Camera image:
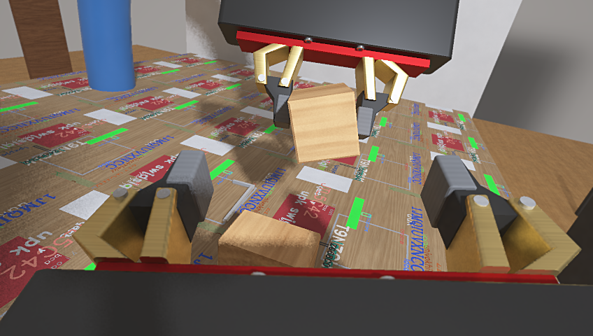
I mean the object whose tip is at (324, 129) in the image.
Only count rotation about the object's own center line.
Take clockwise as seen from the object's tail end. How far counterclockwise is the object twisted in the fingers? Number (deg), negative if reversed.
-17
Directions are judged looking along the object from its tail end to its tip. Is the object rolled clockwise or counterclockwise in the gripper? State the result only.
Clockwise
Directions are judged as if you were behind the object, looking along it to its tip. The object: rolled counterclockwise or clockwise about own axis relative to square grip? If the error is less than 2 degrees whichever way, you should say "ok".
Clockwise
